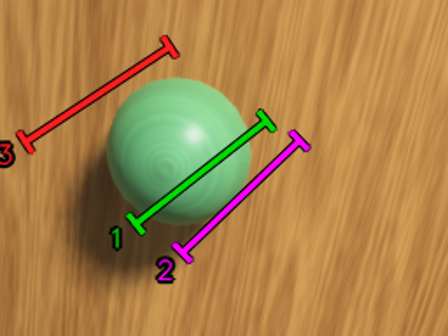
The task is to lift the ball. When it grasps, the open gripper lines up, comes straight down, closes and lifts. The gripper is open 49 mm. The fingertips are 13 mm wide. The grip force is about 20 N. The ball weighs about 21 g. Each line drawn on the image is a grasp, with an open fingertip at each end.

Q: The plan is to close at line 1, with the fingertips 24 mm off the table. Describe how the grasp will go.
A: It's held firmly, and lifts cleanly.
